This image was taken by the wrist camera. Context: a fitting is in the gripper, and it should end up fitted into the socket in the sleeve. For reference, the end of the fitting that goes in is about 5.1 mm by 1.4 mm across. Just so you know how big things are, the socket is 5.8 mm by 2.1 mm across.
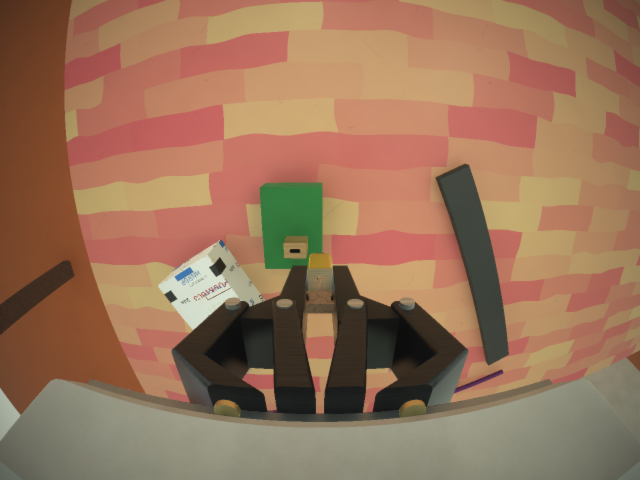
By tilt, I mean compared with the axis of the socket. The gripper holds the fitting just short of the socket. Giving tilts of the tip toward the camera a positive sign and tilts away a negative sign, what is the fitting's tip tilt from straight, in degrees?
-8°

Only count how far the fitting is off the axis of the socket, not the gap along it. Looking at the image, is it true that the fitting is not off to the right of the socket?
No
